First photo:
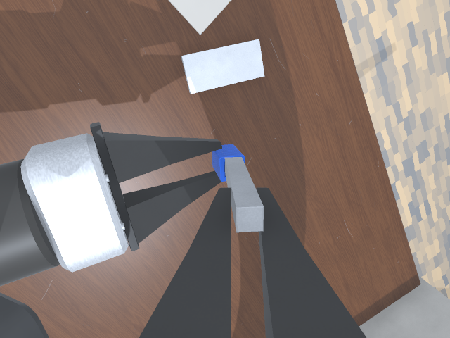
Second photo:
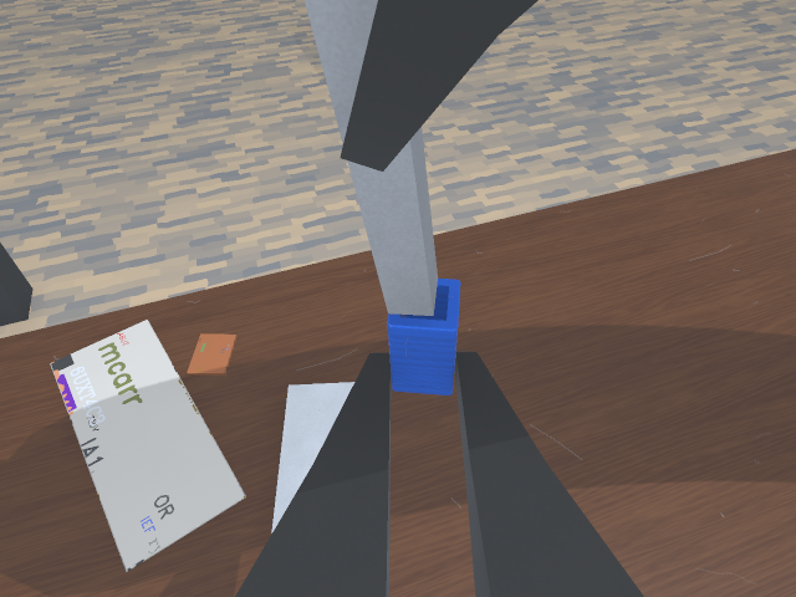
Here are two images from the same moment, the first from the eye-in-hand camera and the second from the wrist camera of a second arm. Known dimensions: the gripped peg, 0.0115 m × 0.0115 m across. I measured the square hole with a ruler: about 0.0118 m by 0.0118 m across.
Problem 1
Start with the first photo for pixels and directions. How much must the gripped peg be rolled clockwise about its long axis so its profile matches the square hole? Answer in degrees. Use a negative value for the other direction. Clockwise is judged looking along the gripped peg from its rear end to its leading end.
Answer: -1.6
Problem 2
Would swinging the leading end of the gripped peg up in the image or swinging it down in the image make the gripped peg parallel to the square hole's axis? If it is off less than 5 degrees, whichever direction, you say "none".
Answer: none
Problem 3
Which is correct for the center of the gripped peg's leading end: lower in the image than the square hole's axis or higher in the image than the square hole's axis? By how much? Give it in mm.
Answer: Higher, 3 mm
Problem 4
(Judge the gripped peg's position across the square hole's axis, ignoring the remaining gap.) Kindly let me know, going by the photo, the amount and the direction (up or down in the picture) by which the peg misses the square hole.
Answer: Up, 3 mm
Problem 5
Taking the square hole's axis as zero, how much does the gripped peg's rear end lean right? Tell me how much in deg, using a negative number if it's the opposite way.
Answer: -9.6
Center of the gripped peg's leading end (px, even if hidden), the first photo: [233, 165]
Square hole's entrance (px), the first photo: [232, 168]
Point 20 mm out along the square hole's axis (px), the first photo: [240, 178]
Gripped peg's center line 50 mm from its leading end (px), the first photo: [240, 189]
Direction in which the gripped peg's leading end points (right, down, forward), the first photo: [-0.07, -0.28, 0.96]
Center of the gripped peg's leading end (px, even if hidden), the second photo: [413, 296]
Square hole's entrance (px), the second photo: [425, 301]
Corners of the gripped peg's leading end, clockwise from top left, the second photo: [396, 278], [436, 280], [432, 315], [390, 313]
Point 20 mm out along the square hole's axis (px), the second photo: [425, 244]
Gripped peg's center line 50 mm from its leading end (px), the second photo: [386, 148]
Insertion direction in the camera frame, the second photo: [0.02, 0.66, 0.75]
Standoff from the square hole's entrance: 1 mm
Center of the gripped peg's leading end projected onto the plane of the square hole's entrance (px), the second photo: [413, 299]
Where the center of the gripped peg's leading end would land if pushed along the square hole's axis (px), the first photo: [232, 164]
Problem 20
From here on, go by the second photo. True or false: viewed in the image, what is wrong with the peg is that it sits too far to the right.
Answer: False
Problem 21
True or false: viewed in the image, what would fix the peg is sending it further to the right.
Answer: True
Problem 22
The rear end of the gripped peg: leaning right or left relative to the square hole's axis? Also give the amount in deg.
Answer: Left, 5.0 degrees
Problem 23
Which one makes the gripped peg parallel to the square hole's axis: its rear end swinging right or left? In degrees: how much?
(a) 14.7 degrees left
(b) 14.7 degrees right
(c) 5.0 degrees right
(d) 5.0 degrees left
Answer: c
